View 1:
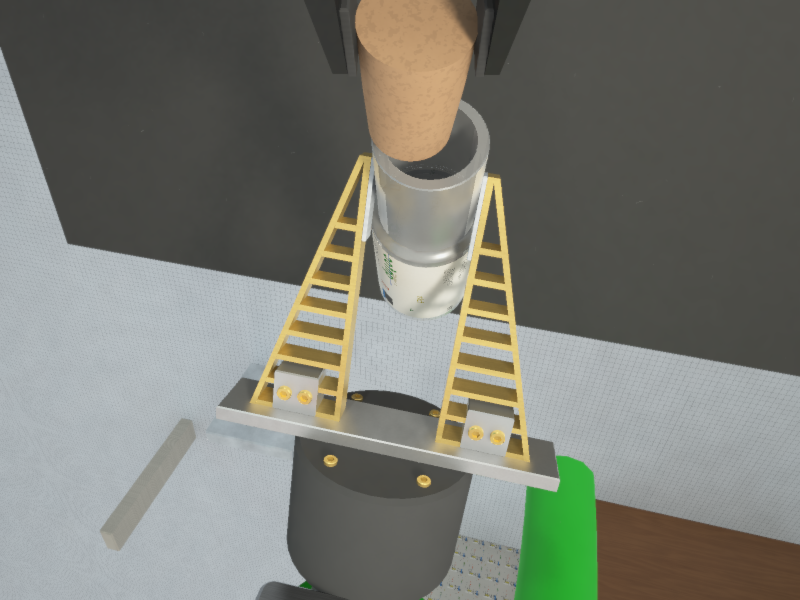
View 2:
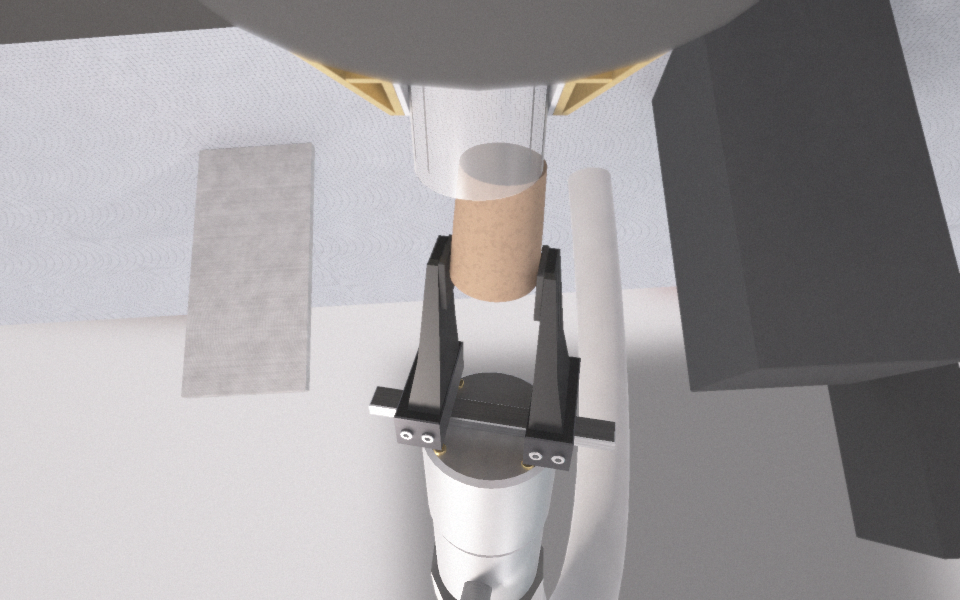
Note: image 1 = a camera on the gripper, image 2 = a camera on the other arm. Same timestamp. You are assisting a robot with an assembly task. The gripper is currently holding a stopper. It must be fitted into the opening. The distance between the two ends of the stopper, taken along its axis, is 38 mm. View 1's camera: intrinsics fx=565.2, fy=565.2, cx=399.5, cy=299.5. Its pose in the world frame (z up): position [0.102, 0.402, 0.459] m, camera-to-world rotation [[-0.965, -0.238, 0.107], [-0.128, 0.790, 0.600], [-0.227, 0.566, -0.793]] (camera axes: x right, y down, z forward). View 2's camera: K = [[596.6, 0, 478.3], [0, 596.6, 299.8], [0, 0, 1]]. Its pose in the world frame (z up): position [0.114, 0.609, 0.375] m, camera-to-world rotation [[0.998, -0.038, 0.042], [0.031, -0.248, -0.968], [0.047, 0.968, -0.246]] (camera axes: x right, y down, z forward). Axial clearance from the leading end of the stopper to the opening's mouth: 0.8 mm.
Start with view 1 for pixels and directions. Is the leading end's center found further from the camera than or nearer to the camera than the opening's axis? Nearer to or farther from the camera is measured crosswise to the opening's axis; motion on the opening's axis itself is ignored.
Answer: Further

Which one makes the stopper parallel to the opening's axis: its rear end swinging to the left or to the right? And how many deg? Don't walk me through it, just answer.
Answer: Left, 2 degrees

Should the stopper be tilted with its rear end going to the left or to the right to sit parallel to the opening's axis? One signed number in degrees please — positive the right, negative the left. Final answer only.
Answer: -2
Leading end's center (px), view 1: (410, 125)
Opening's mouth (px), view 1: (430, 139)
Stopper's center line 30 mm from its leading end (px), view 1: (415, 48)
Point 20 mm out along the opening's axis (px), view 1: (433, 90)
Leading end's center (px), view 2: (503, 162)
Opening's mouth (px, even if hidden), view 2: (478, 165)
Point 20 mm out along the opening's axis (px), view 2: (478, 226)
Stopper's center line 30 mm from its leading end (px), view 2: (496, 251)
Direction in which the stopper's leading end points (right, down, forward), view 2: [0.05, -0.75, -0.66]
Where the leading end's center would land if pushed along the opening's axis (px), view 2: (503, 160)
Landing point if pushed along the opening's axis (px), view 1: (410, 127)
